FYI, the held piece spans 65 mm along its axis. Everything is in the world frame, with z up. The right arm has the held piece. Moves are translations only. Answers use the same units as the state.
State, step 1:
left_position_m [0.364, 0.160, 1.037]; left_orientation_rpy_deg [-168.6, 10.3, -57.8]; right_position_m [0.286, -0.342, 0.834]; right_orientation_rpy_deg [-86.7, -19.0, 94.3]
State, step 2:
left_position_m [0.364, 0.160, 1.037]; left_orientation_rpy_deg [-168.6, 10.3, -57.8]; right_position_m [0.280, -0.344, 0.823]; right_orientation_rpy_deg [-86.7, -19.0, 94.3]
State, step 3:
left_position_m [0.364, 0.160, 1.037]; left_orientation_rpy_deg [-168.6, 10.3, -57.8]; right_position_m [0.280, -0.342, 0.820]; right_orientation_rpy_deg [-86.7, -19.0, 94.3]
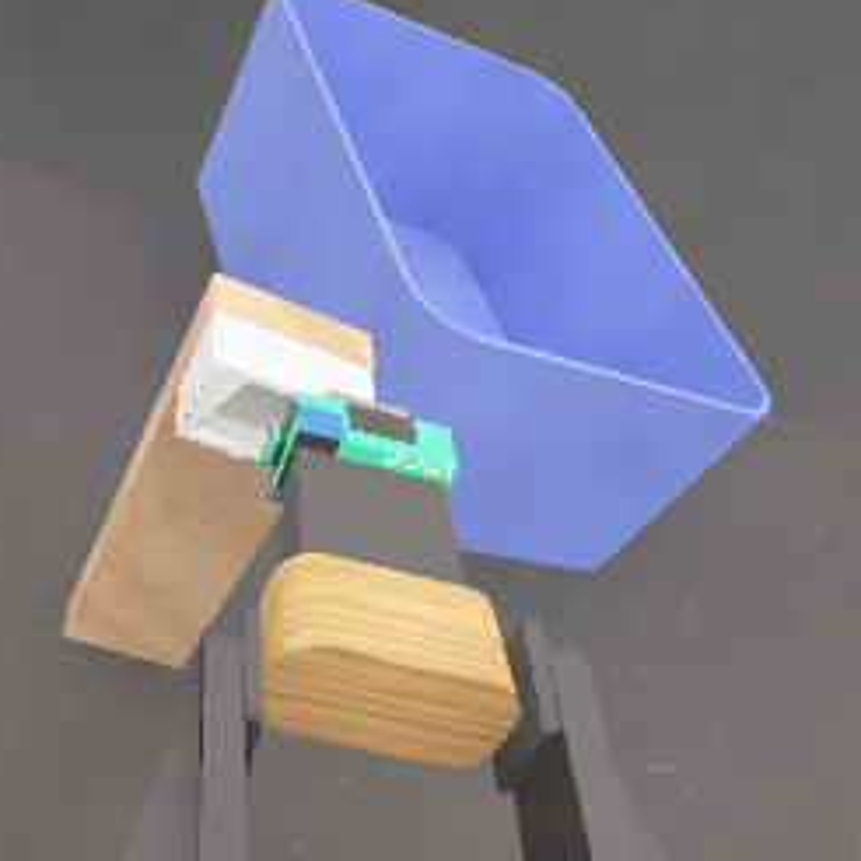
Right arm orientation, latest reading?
[-86.7, -19.0, 94.3]
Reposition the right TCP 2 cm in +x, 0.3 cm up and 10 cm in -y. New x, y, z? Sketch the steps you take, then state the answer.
Now at [0.280, -0.342, 0.820]
Move by [0.020, -0.100, 0.003]
x: 0.280 + 0.020 = 0.300
y: -0.342 - 0.100 = -0.442
z: 0.820 + 0.003 = 0.823
=> [0.300, -0.442, 0.823]
